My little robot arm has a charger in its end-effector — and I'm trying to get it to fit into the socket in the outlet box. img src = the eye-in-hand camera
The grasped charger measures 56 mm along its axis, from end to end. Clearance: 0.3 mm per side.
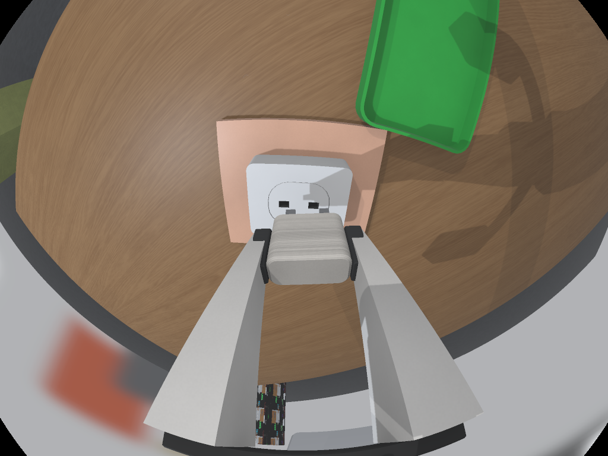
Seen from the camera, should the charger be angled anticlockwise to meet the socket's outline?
No
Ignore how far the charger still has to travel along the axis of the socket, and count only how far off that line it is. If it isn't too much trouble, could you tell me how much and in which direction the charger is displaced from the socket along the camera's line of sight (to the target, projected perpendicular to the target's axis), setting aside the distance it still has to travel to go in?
4.0 mm toward the camera
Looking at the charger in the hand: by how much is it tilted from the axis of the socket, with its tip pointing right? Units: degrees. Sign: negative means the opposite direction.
0
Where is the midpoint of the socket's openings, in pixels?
(298,204)
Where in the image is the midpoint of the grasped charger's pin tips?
(307,211)
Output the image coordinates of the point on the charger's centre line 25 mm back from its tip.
(308,233)
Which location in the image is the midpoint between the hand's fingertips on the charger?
(308,236)
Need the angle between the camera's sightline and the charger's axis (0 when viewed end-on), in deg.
31
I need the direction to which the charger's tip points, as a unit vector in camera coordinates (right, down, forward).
[-0.01, -0.59, 0.81]
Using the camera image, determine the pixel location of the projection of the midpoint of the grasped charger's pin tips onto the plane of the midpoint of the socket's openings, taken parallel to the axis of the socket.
(306,200)
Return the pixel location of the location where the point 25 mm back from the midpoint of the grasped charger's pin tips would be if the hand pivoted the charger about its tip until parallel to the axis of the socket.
(308,233)
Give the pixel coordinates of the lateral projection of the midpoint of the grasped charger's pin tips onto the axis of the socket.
(298,216)
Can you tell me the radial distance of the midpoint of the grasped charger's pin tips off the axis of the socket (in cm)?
0.72
